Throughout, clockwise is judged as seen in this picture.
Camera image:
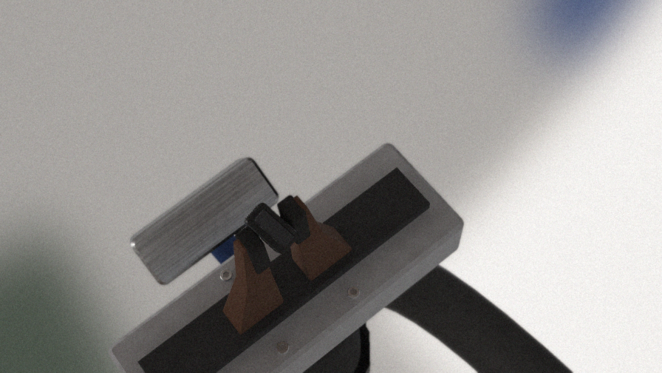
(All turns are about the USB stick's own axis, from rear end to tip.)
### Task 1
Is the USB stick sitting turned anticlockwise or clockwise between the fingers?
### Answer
anticlockwise
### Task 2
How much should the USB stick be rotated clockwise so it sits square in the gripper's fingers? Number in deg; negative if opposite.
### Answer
12
